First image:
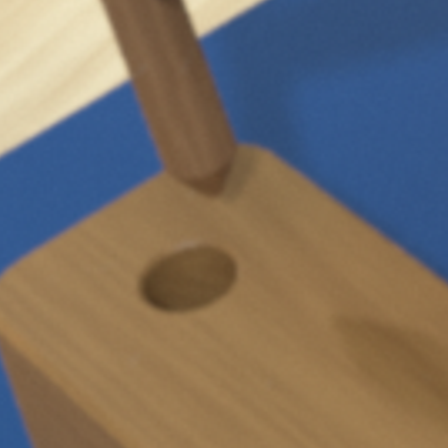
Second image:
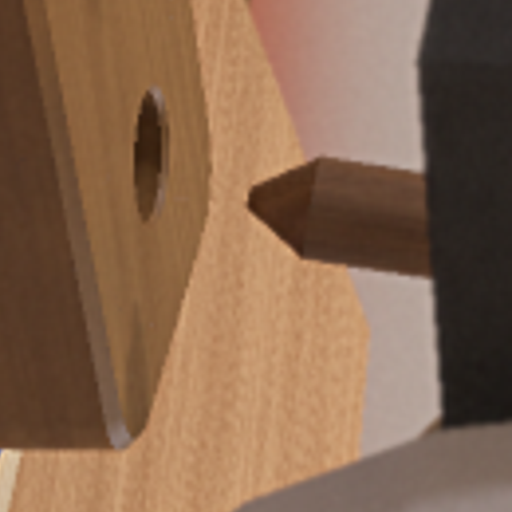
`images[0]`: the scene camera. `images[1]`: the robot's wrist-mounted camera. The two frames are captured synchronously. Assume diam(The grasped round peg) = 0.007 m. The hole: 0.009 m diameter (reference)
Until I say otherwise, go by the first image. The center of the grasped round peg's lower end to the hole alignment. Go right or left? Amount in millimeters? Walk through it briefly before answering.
Leading end at (215, 194), hole at (189, 275)
Gap along the axis ≈ 7.3 mm
Pushed straight in, it lands at (231, 251)
Its miss has a component of 46.6 px right
Scale that way ≈ 10.81 px/mm
Offset = 46.6 / 10.81 = 4.3 mm
Answer: Left, 4.3 mm

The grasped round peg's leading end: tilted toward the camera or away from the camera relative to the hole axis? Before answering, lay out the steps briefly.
Leading end at (215, 194)
20 mm back along its center line: (147, 13)
If it were straight, that would be at (168, 27)
The difference has a component of 21.6 px away from the camera
At about 6.5 px/mm, that's 21.6 / 6.5 = 3.3 mm
Its rear end leans asin(3.3 / 20) = 9° that way, so its leading end points toward the camera
Answer: Toward

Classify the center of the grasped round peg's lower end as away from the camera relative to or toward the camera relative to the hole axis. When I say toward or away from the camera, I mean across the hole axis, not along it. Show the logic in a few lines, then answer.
The first image: leading end at (215, 194), hole at (189, 275)
The second image: leading end at (248, 197), hole at (152, 157)
Let g be the gap along the axis, d the offset away from the first image's camera, and s the offset to the right in the first image
s ≈ 4.3 mm
In the first image it looks 6.5 mm out along the axis: 0.76 g + 0.65 d - 0.01 s = 6.5
In the second image it looks 2.6 mm across the axis (down is positive): 0.97 d + 0.25 s = 2.6
Solving: g = 7.3 mm, d = 1.6 mm
Answer: Away

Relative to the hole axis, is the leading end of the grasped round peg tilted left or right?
Right
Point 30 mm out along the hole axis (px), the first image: (116, 27)
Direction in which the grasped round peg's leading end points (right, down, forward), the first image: [0.23, 0.87, 0.44]
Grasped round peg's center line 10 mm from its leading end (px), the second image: (399, 221)
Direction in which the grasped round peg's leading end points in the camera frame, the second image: [-0.98, -0.17, -0.14]
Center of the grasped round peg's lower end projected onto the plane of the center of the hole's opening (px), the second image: (137, 195)

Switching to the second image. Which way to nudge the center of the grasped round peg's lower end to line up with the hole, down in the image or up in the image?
Up

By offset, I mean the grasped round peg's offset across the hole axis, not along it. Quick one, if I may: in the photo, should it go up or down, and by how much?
Up, 2.6 mm
